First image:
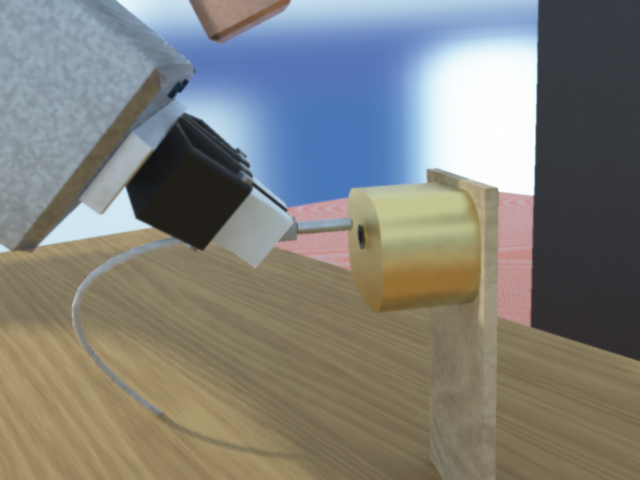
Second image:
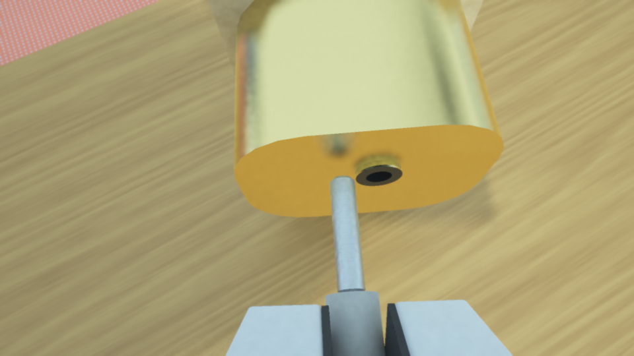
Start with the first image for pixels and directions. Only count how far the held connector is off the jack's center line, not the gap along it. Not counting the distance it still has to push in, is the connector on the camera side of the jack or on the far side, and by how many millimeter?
On the far side, 5.6 mm.
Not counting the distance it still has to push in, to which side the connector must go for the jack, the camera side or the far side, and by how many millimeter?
To the camera side, 5.6 mm.
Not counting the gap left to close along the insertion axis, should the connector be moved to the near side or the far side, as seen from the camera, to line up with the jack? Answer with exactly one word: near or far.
near
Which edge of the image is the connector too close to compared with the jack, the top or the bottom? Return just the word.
top
